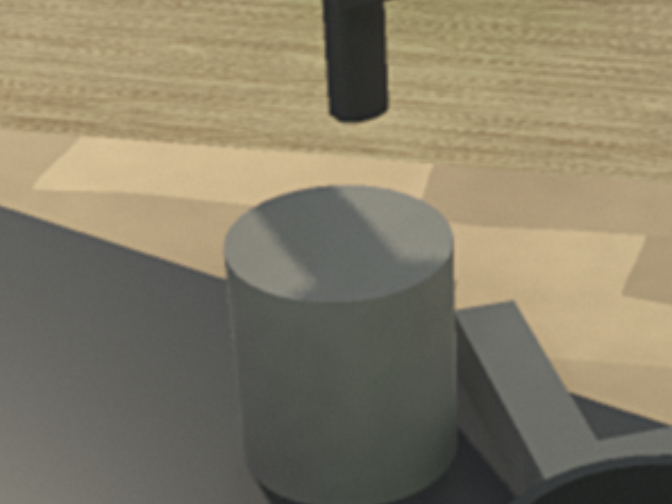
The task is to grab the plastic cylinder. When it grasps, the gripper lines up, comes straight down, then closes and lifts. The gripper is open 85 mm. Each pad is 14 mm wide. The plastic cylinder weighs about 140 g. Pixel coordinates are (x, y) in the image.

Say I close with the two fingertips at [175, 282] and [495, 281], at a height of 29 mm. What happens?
It slips out as the fingers close.
